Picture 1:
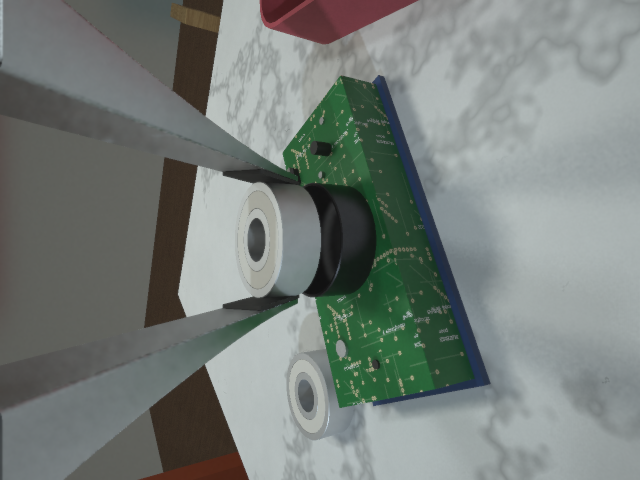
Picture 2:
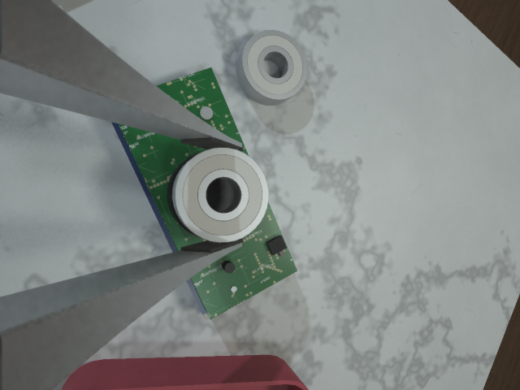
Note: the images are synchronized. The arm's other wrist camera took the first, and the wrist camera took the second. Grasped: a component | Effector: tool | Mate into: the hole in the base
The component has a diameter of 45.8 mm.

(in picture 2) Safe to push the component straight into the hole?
Yes. It's lined up and straight, so slide it straight in.

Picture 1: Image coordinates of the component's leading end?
(291, 240)

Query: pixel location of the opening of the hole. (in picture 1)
(308, 240)

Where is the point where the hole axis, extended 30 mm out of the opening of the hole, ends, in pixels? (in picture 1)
(242, 240)

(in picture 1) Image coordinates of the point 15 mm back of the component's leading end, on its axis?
(257, 239)

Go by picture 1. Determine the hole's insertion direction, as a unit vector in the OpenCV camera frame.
[0.84, 0.00, 0.54]

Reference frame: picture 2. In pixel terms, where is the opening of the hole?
(214, 194)

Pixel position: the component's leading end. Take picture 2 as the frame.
(217, 194)

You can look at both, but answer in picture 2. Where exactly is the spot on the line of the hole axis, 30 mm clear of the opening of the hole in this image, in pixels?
(226, 194)

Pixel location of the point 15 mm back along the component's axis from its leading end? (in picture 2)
(223, 195)

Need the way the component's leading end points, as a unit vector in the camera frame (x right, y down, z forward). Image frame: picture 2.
[-0.31, 0.00, 0.95]

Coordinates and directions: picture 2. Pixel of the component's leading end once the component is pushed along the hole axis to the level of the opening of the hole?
(214, 194)

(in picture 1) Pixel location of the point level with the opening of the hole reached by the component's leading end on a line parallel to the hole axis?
(309, 240)

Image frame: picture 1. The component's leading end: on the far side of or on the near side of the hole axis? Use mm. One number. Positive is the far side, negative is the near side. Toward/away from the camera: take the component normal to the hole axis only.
0
